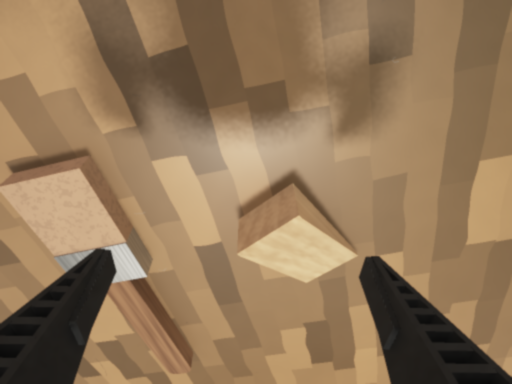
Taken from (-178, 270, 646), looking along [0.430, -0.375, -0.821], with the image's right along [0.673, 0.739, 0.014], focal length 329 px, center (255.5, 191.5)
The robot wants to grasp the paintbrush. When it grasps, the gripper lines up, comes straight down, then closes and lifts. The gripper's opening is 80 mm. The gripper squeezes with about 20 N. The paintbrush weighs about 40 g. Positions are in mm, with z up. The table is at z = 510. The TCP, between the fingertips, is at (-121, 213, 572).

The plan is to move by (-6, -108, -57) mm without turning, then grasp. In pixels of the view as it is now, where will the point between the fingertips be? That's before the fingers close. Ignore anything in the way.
(100, 273)

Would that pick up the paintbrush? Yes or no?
Yes

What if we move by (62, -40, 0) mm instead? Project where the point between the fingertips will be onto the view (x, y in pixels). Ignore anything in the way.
(271, 375)

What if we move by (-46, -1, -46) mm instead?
(157, 113)
